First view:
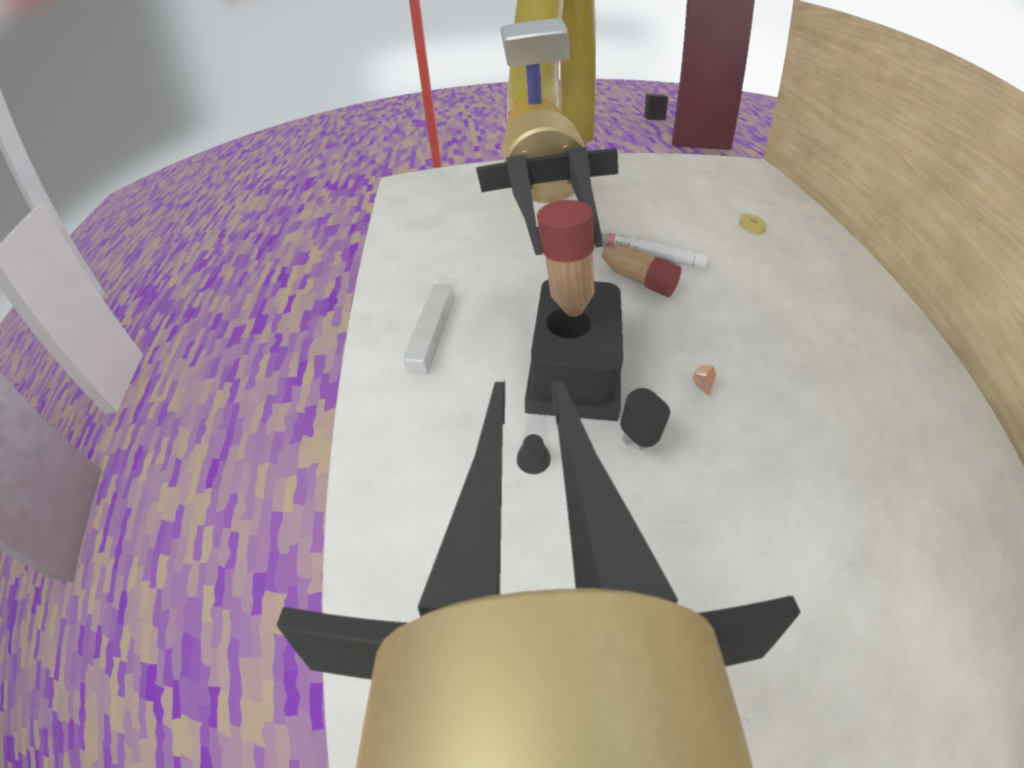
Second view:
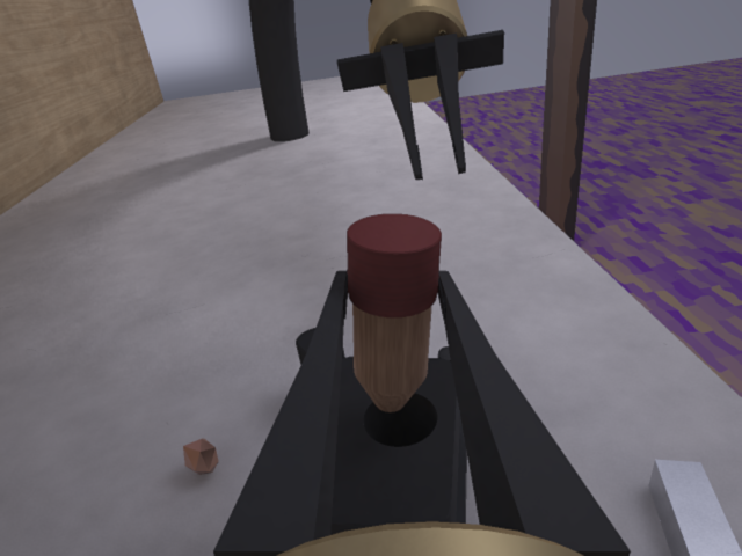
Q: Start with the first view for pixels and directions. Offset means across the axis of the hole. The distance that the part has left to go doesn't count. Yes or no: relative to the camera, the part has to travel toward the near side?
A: Yes
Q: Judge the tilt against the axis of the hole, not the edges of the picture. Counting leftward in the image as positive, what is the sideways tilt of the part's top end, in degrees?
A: 6°
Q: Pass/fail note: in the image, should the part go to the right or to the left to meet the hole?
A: To the left
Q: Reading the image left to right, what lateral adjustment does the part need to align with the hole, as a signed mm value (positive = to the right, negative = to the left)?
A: -3.4 mm
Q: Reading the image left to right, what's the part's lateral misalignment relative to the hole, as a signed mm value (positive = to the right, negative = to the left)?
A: +3.4 mm
